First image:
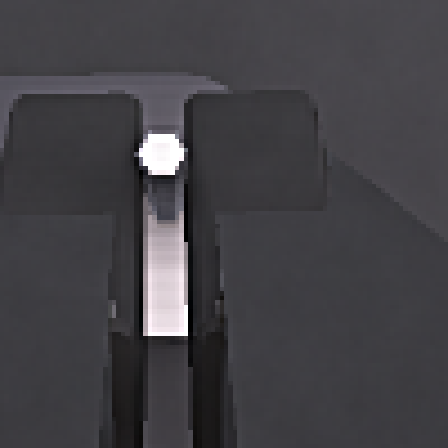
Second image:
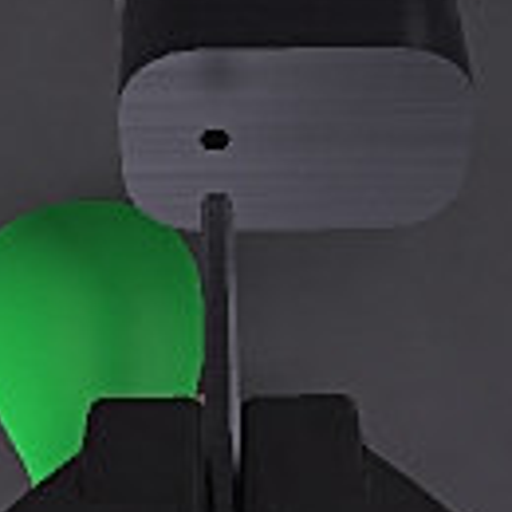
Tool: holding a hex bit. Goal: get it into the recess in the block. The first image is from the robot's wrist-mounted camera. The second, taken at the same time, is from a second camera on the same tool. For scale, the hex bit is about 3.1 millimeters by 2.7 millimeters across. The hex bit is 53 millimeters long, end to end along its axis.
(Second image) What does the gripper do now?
It's lined up and straight, so slide it straight in.
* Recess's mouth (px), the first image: (167, 212)
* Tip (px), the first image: (166, 207)
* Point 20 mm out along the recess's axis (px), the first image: (167, 198)
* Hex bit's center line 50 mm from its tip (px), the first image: (162, 157)
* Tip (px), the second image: (216, 200)
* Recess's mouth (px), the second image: (214, 139)
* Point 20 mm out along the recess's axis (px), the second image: (217, 294)
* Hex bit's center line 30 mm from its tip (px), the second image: (222, 466)
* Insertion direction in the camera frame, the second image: [-0.01, -0.81, 0.58]
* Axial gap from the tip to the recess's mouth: 8.4 mm
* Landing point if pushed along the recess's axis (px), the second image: (215, 139)
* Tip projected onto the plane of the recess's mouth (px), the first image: (167, 212)
